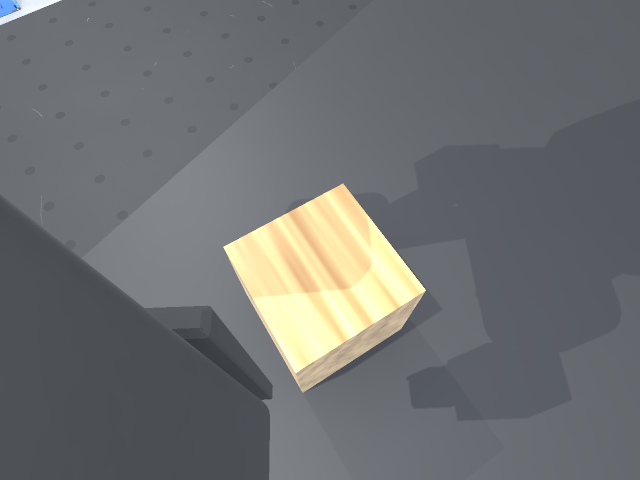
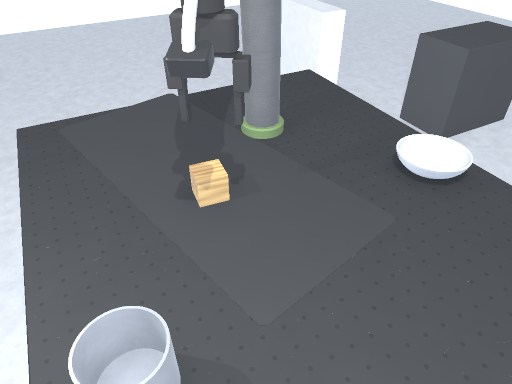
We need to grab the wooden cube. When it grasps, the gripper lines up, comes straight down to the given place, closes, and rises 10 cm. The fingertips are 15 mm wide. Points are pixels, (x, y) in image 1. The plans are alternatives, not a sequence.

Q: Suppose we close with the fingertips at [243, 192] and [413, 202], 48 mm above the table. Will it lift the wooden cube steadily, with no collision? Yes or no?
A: No

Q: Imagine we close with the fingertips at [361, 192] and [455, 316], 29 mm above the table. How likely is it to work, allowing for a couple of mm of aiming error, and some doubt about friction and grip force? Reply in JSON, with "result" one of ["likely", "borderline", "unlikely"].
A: {"result": "unlikely"}

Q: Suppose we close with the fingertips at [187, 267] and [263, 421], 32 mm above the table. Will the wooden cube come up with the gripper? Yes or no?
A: No

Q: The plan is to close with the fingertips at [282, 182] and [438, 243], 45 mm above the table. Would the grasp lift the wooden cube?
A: No

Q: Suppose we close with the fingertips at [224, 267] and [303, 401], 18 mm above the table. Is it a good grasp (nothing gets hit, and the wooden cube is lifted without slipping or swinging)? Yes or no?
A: Yes

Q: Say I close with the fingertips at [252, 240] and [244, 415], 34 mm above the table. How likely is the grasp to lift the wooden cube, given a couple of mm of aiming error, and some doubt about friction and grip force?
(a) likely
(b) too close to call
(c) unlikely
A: c

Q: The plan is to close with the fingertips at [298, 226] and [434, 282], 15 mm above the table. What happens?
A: It slips out as the fingers close.

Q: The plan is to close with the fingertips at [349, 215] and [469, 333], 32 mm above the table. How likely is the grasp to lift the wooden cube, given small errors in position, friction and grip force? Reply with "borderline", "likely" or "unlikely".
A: unlikely

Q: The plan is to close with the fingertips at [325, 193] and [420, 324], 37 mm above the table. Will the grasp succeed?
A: Yes

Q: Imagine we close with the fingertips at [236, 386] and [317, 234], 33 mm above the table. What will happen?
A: A finger hits the wooden cube on the way in.
